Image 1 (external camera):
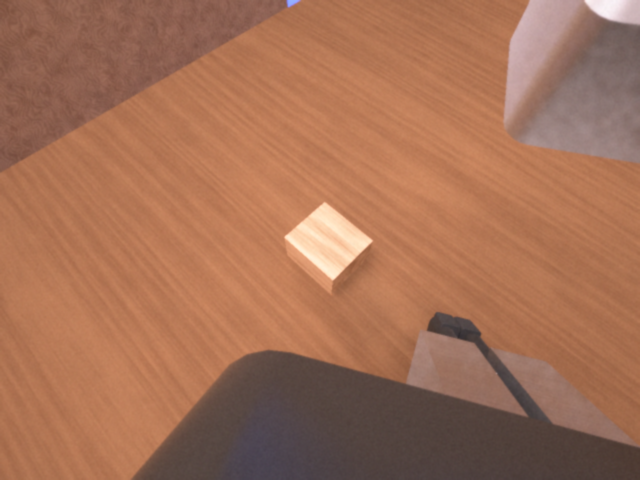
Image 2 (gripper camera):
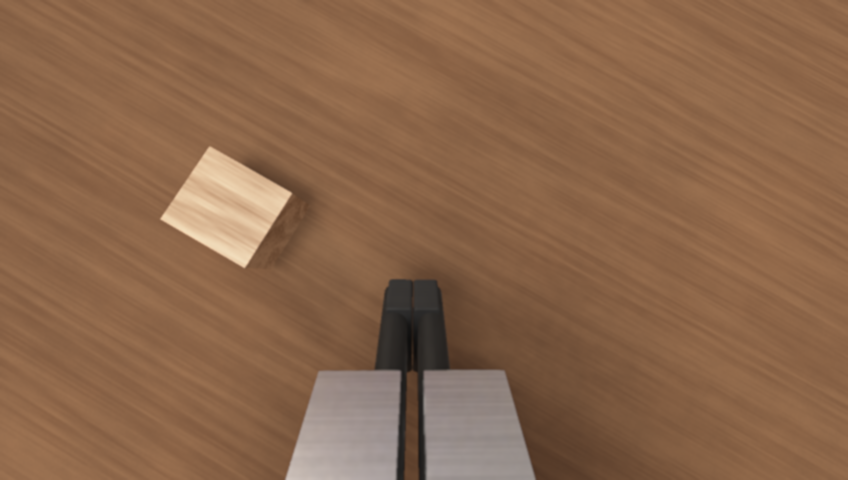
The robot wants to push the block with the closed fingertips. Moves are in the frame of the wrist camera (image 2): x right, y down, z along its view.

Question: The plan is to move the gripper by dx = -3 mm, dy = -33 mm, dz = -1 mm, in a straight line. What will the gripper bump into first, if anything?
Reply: Nothing
